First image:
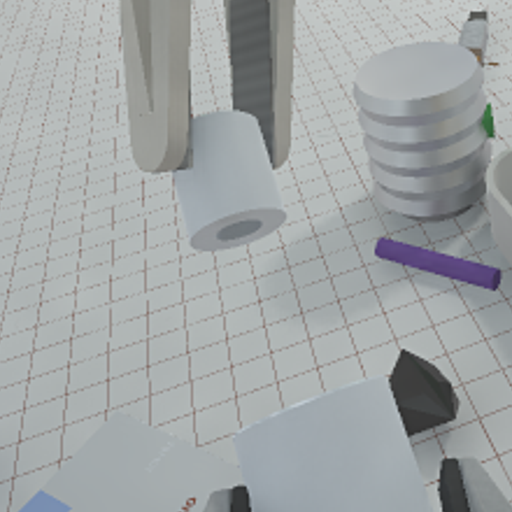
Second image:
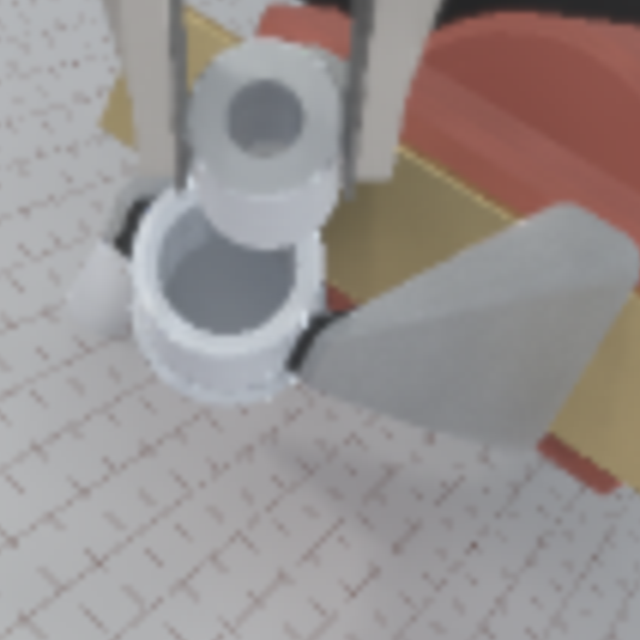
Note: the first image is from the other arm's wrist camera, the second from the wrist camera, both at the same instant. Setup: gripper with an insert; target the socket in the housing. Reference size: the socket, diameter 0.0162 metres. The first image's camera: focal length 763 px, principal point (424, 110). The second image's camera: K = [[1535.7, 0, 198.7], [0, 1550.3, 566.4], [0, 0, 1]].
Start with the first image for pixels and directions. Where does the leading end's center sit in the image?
(239, 230)

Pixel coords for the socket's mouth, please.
(310, 404)

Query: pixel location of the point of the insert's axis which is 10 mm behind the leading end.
(222, 169)

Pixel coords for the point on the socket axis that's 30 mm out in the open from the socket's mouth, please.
(249, 207)

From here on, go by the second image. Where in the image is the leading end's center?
(268, 176)

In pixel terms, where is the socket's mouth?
(227, 262)

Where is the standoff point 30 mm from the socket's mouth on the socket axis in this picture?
(224, 177)

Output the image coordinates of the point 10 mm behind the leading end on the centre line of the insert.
(266, 142)

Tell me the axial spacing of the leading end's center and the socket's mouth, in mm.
25.9 mm

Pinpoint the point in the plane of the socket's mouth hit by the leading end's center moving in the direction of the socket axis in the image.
(264, 250)

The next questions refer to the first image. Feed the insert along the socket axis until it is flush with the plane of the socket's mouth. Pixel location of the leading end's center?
(293, 409)

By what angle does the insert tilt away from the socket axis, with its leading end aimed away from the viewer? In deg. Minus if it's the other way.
-2

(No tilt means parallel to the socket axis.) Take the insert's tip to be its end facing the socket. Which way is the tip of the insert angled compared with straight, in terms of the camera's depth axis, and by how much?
Toward the camera, 2°

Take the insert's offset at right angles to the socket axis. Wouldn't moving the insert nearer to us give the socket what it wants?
No

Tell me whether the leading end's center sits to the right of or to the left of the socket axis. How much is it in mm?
left, 2.4 mm

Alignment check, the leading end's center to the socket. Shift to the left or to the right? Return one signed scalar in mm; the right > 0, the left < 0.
2.4
